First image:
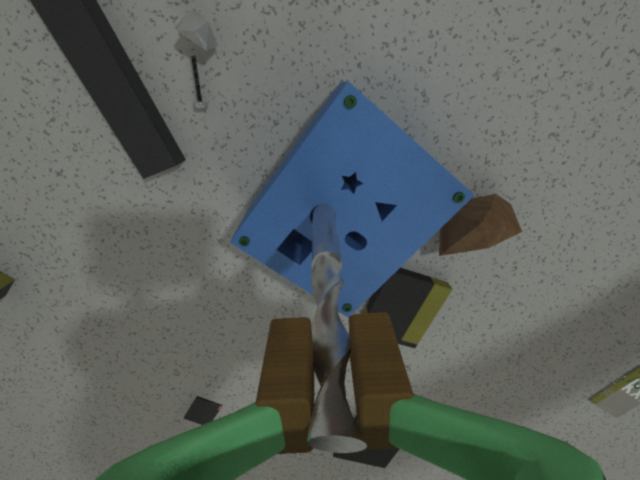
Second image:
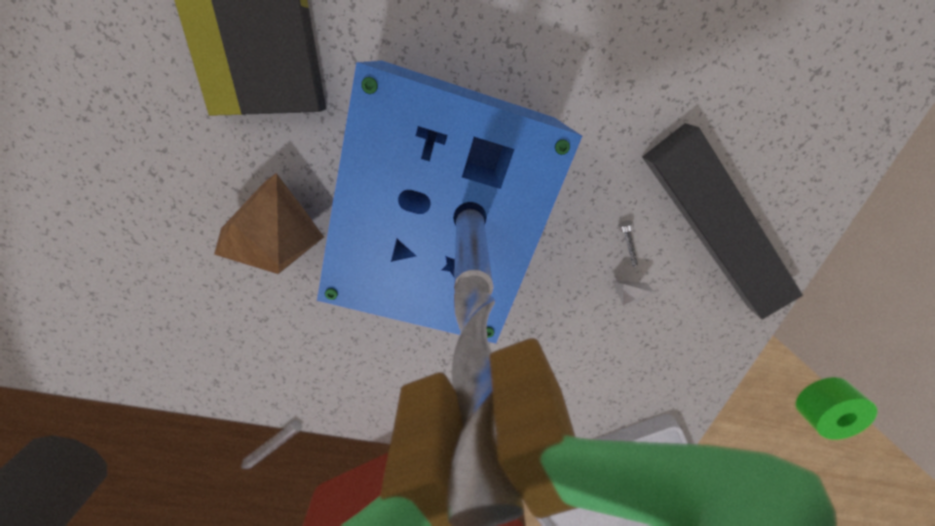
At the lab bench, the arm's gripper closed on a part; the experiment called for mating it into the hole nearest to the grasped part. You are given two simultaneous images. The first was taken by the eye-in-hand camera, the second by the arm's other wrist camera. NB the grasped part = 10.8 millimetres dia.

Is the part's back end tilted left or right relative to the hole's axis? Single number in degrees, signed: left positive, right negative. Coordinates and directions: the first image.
0
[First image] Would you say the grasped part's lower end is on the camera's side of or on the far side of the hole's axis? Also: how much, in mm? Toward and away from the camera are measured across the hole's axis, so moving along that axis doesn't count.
camera's side, 1.6 mm
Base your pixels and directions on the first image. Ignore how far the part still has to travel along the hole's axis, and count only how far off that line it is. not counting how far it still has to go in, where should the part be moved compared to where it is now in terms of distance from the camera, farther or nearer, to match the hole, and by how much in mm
farther, 1.6 mm
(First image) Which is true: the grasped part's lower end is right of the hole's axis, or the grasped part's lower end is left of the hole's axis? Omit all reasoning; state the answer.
right
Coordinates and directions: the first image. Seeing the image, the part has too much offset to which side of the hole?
The right
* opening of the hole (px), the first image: (322, 216)
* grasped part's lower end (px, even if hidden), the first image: (323, 213)
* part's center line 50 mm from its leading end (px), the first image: (326, 265)
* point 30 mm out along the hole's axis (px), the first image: (324, 244)
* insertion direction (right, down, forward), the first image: [-0.01, -0.44, 0.90]
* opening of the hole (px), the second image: (469, 217)
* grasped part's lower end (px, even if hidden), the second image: (470, 222)
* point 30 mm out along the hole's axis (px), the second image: (471, 251)
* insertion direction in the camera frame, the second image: [-0.01, -0.45, 0.89]
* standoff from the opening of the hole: 0.1 mm
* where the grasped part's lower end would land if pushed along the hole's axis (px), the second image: (470, 222)
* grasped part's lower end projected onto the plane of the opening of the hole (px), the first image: (323, 213)
